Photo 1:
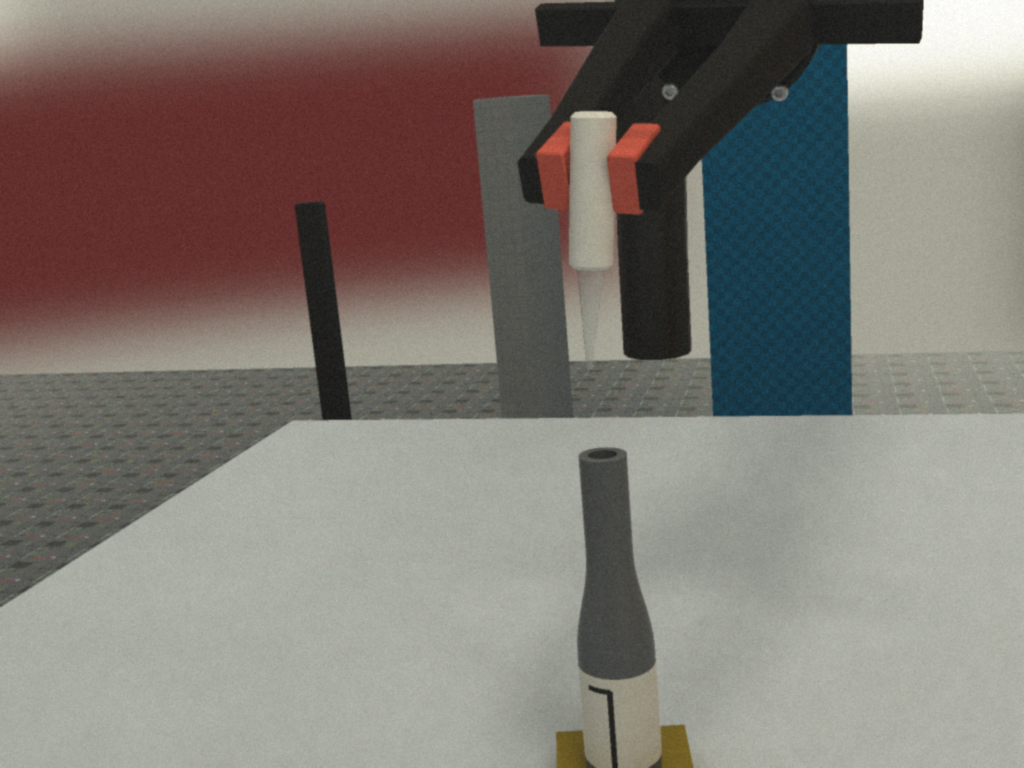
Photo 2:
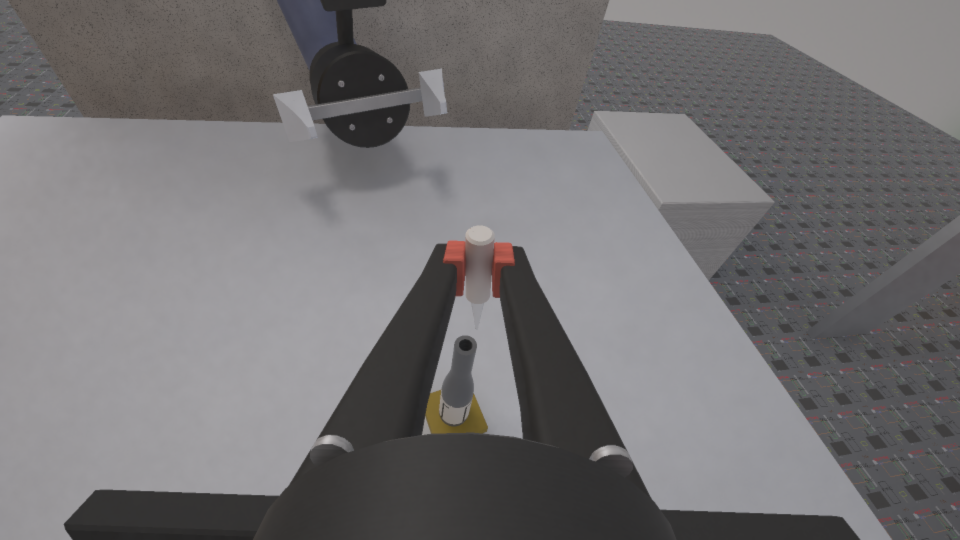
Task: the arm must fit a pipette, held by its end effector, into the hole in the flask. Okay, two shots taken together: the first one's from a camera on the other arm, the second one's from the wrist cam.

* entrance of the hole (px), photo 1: (602, 454)
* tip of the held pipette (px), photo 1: (589, 368)
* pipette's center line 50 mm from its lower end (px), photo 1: (592, 155)
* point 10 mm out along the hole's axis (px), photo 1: (599, 414)
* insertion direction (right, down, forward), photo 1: [0.09, 0.97, 0.24]
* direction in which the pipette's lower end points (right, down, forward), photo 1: [0.00, 0.96, 0.28]
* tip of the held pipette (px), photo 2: (476, 328)
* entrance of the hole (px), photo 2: (465, 345)
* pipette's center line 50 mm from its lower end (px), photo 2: (479, 252)
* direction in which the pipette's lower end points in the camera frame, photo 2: [-0.03, 0.67, 0.74]
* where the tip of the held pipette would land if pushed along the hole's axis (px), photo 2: (471, 351)
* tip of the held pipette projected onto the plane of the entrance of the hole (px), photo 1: (595, 449)
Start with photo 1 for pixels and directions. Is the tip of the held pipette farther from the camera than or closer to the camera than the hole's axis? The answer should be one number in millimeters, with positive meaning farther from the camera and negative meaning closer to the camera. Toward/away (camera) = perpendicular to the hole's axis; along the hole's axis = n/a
4
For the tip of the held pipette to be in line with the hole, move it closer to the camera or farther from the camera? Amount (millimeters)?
closer, 4 mm
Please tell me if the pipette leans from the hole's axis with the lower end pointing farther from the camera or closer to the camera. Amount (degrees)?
farther, 2°
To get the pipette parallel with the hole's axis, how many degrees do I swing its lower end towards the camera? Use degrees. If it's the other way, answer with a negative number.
2
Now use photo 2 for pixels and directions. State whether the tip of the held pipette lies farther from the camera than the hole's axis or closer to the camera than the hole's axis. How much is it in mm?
closer, 3 mm
